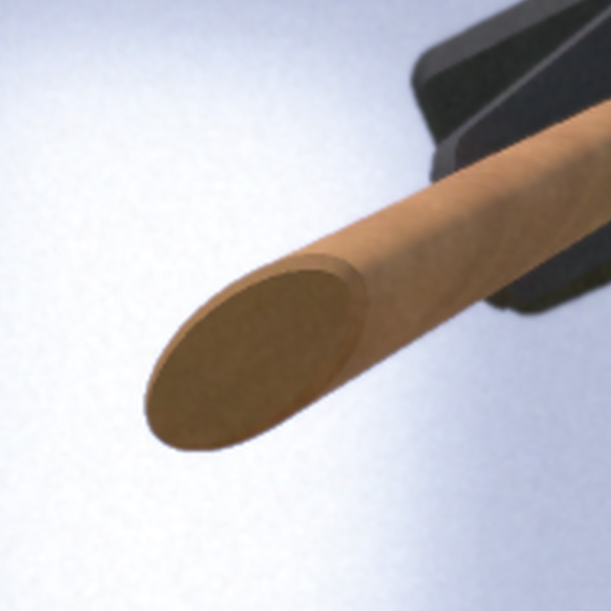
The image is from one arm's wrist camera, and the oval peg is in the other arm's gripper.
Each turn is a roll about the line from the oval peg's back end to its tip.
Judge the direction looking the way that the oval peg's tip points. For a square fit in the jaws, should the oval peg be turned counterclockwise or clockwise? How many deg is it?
counterclockwise, 11°
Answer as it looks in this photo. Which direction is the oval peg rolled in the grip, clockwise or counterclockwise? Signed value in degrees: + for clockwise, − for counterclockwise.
-11
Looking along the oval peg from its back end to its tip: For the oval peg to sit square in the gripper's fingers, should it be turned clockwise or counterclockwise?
counterclockwise
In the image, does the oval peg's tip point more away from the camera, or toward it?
toward
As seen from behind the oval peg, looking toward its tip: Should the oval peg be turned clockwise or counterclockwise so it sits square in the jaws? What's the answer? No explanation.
counterclockwise
